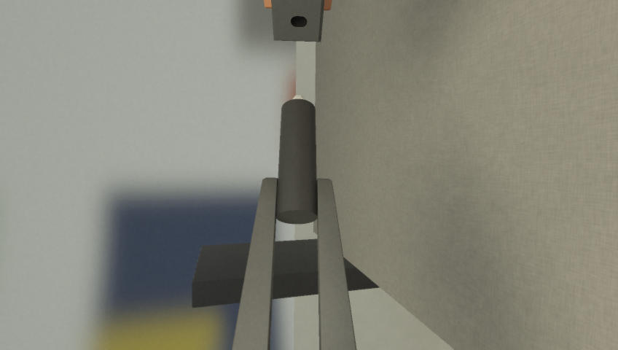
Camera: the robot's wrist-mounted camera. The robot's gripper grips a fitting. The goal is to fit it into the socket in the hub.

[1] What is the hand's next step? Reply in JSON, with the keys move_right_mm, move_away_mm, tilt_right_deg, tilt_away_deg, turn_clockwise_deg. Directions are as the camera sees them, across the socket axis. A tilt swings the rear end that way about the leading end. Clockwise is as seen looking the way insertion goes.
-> {"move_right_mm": -0.5, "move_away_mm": -8.3, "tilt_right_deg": 0, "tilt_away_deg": 0, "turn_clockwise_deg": 0}

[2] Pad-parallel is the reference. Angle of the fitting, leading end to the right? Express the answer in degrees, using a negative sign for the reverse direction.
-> 0.0
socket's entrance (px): (298,21)
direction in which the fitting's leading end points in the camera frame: [0.00, -0.87, 0.49]
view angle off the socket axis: 34.6°
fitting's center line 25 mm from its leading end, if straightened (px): (297,138)
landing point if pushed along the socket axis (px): (299,35)
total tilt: 0.0°
